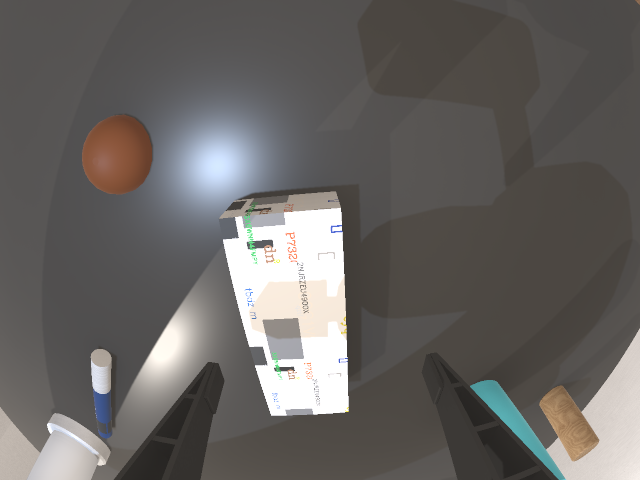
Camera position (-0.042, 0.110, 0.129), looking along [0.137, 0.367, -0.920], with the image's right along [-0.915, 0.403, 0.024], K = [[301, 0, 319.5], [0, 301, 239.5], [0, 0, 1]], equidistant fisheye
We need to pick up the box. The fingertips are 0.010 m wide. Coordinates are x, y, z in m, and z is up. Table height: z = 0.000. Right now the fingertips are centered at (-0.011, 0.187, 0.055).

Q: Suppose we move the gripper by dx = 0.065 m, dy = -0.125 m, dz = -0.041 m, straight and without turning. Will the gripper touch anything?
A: No.

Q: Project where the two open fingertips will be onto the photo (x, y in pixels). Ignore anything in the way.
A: (36, 149) and (144, 117)
